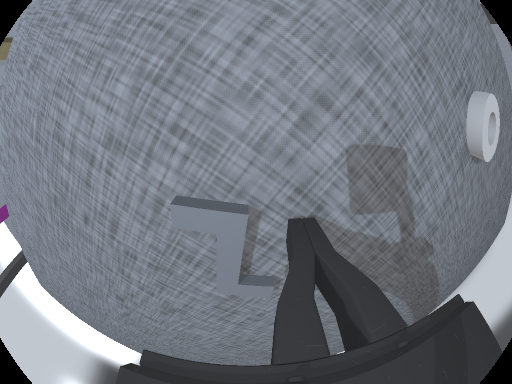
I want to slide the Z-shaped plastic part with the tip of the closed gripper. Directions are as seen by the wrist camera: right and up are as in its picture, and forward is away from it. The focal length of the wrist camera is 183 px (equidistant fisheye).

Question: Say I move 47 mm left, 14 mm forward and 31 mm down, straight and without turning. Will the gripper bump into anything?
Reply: Yes
